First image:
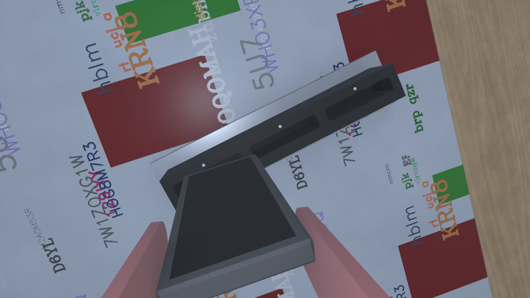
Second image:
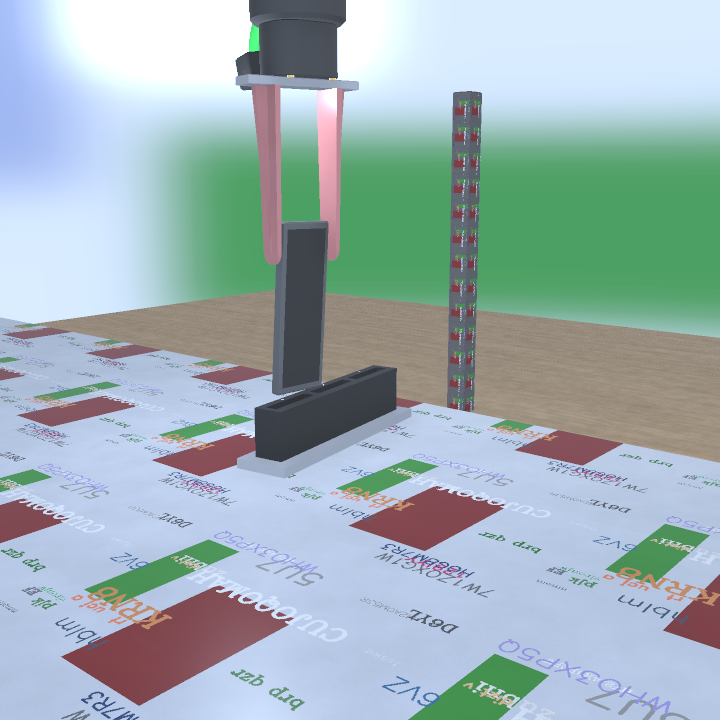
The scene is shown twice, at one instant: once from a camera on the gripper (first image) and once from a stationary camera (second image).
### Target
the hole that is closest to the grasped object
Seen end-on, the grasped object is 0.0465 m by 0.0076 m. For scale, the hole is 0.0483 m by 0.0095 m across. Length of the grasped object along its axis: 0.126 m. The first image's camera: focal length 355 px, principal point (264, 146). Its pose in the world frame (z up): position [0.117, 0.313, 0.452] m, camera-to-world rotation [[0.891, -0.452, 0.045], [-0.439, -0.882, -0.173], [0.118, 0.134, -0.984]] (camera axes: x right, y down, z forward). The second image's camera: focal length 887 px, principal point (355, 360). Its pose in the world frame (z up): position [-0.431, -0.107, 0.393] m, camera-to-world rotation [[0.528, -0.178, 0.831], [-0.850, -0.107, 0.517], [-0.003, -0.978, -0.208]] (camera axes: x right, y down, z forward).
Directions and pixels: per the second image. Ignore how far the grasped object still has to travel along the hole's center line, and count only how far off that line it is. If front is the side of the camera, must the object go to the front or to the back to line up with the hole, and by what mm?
To the front, 7.7 mm.
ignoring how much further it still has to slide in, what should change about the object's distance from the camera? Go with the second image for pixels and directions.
make it closer
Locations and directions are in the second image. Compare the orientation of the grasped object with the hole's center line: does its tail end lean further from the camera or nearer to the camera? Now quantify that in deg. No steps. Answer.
1.2° nearer
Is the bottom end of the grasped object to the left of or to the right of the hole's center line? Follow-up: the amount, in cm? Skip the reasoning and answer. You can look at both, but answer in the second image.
0.50 cm right
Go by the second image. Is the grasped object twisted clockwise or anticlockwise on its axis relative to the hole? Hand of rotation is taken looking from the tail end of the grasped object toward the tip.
clockwise
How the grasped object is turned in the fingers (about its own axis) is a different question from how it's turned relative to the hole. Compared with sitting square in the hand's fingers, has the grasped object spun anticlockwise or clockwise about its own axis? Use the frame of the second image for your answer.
anticlockwise
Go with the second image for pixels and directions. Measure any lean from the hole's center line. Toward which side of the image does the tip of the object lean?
Left
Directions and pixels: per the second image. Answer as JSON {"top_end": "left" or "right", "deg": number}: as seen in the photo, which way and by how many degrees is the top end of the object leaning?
{"top_end": "right", "deg": 3.1}
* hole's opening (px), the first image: (209, 175)
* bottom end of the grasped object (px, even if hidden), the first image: (221, 170)
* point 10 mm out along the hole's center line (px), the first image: (208, 178)
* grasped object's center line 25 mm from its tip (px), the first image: (223, 181)
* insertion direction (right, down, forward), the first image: [-0.12, -0.13, 0.98]
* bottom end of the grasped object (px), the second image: (297, 389)
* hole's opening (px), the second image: (290, 401)
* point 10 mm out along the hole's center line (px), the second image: (290, 388)
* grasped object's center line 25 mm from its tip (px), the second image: (298, 357)
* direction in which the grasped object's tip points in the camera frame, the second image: [-0.05, 0.97, 0.22]
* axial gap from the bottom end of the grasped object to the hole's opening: 0.66 cm
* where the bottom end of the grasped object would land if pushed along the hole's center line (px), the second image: (297, 398)
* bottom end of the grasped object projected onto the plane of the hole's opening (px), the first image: (221, 168)
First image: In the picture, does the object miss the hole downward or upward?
It misses upward in the picture.
